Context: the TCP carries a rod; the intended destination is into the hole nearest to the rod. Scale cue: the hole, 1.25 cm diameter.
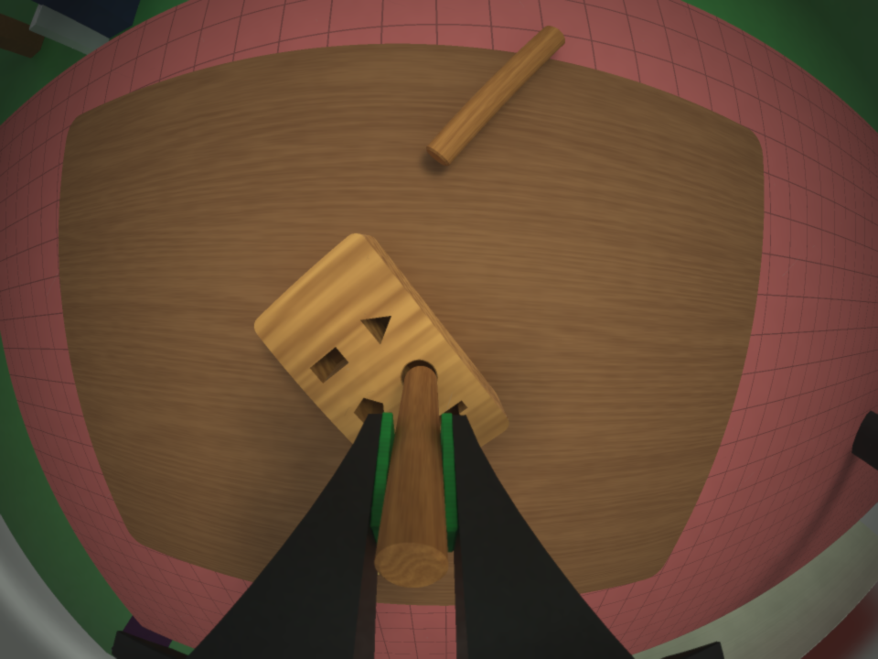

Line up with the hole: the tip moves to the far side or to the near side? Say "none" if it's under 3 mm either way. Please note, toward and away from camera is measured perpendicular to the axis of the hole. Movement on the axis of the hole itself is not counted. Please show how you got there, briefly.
Tip at [420, 380], hole at [419, 377]
Gap along the axis ≈ 2.0 mm
Pushed straight in, it lands at [420, 378]
Its miss has a component of 1.2 px to the far side
Scale that way ≈ 2.63 px/mm
Offset = 1.2 / 2.63 = 0.5 mm
So: none
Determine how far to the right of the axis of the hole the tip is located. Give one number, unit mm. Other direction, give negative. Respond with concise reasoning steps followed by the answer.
Tip at [420, 380], hole at [419, 377]
Gap along the axis ≈ 2.0 mm
Pushed straight in, it lands at [420, 378]
Its miss has a component of 2.0 px right
Scale that way ≈ 2.82 px/mm
Offset = 2.0 / 2.82 = 0.7 mm
So: 0.7
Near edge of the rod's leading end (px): [421, 367]
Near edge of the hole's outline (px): [420, 360]
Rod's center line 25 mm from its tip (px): [419, 412]
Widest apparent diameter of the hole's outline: 35 px
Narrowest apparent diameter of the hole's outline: 33 px
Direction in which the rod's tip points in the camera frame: [-0.03, -0.23, 0.97]
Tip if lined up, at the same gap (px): [418, 379]
